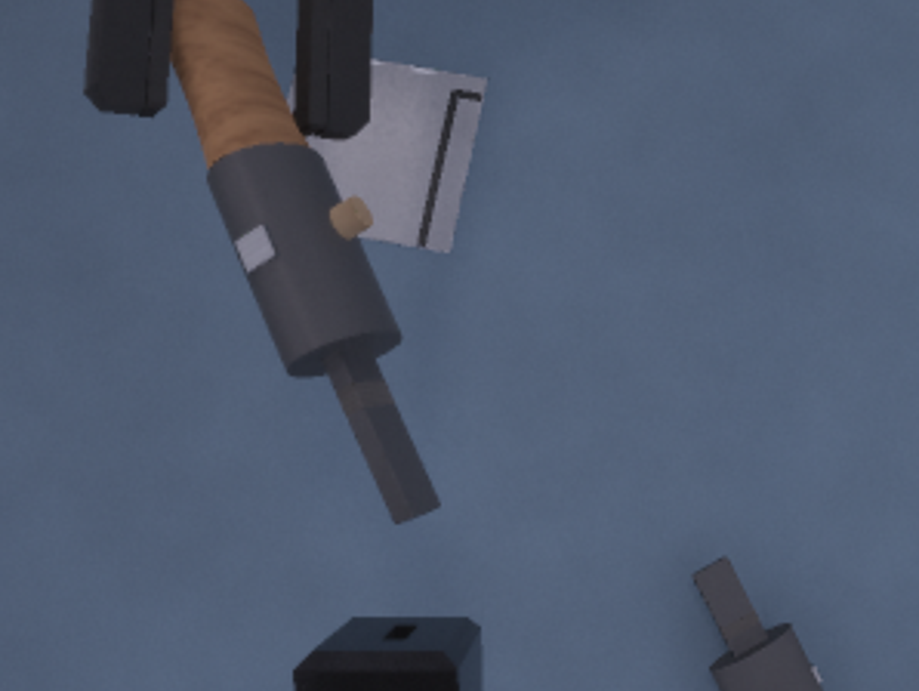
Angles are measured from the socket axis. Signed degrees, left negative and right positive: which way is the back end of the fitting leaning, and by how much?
-22.9°
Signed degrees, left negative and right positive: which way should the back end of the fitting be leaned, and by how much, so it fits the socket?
+22.9°
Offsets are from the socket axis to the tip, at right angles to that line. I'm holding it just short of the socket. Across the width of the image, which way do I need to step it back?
To the left.
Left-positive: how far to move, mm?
3 mm
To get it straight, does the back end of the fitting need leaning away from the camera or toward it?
Toward the camera
